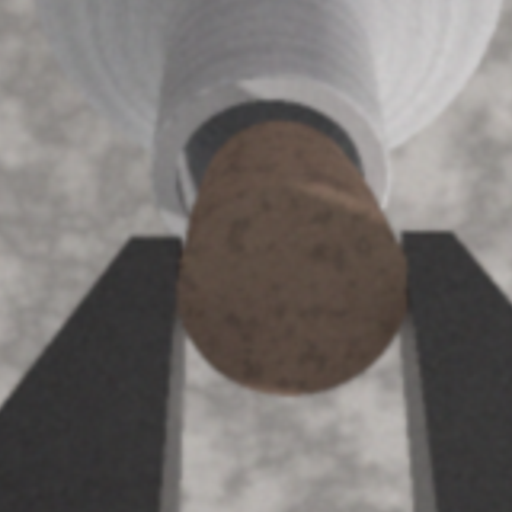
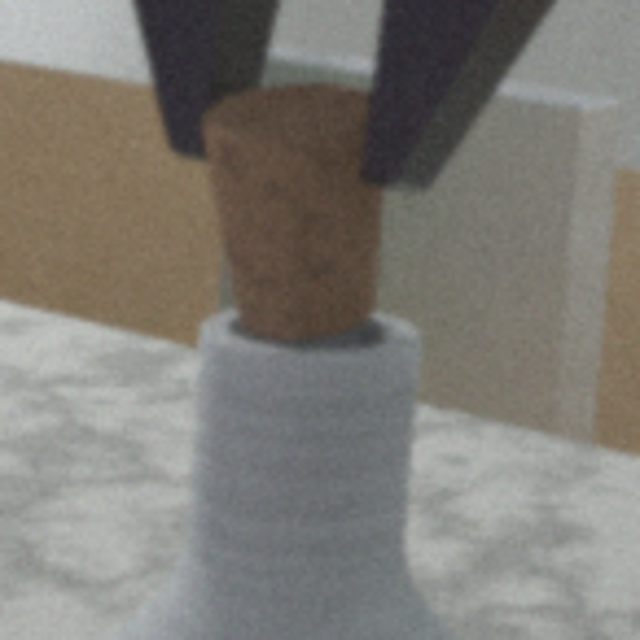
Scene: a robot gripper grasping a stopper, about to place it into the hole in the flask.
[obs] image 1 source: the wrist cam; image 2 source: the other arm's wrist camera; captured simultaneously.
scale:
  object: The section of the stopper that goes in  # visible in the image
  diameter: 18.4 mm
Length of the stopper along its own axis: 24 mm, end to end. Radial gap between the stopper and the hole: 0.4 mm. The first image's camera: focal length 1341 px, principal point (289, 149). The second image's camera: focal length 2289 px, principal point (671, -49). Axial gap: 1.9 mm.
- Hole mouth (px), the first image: (270, 181)
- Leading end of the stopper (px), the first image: (279, 194)
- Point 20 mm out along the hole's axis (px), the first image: (270, 301)
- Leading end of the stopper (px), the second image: (308, 310)
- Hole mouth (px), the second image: (312, 329)
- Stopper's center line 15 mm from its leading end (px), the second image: (298, 188)
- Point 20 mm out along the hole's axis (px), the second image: (325, 156)
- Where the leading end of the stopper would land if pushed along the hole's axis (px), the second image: (306, 327)
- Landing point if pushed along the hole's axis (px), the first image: (278, 184)
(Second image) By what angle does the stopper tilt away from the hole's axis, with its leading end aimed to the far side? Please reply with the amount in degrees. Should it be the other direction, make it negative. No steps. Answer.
11
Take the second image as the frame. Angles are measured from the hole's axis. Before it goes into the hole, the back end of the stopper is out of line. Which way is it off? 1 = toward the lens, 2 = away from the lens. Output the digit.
1
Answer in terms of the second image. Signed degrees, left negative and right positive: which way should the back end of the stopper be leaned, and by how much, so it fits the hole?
+8°
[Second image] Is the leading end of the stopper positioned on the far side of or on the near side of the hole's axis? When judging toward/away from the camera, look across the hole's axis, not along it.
Far side
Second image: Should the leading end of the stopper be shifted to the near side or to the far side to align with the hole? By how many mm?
0.7 mm to the near side
